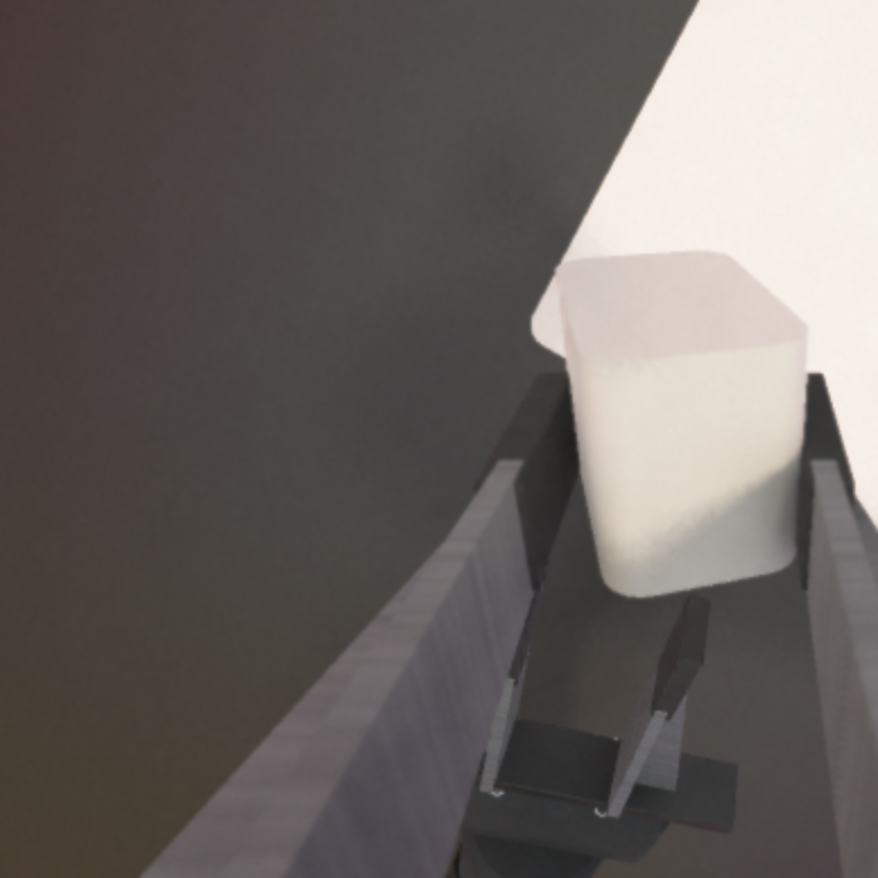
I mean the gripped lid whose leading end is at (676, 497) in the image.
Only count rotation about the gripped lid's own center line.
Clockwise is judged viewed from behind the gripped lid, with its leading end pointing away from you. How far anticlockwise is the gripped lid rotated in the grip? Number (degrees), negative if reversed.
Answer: +16

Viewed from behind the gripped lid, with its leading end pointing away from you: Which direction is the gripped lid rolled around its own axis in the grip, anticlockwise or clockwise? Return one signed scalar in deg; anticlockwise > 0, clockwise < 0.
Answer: +16

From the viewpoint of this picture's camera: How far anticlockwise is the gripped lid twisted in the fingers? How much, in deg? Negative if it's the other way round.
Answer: +16

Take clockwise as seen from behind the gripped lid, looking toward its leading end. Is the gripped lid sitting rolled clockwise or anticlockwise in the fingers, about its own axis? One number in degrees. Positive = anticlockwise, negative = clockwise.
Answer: +16

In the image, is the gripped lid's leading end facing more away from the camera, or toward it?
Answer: away
